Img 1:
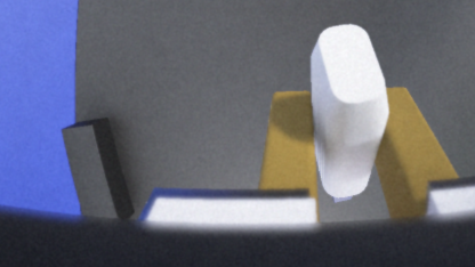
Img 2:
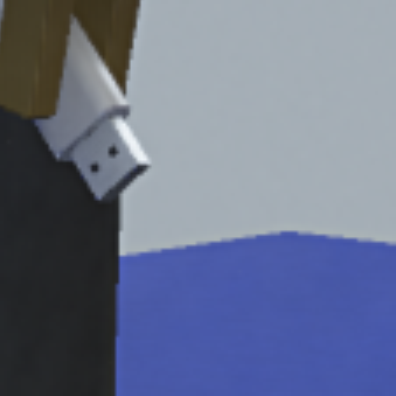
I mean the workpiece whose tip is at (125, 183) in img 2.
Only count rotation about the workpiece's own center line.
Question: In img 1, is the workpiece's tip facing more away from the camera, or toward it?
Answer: Away
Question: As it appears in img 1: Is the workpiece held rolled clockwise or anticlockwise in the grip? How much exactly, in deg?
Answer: 10 degrees anticlockwise
